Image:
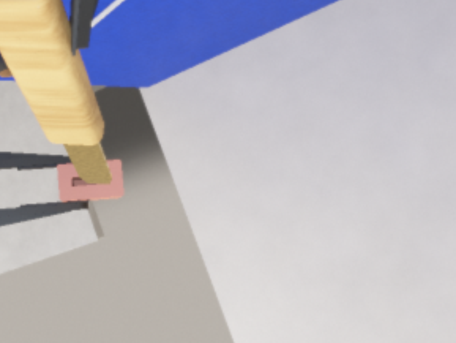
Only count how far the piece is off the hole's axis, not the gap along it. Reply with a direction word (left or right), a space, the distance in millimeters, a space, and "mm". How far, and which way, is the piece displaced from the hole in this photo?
right 4 mm

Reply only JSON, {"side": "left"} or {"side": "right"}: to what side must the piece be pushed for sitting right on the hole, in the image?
{"side": "left"}

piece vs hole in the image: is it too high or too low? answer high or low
low

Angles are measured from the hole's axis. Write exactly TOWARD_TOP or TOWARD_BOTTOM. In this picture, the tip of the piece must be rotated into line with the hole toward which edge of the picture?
TOWARD_TOP

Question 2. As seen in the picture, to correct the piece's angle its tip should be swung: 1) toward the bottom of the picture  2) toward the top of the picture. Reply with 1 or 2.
2

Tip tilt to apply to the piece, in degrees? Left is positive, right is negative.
+9°

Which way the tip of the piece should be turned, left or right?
It should be turned to the left.

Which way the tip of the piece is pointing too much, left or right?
It points too much to the right.

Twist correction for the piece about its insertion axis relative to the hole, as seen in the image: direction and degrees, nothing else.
counterclockwise 10°

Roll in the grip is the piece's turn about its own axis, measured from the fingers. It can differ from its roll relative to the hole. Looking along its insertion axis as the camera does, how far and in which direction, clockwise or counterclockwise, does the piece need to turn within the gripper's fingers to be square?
It needs to turn 11° counterclockwise in the fingers.
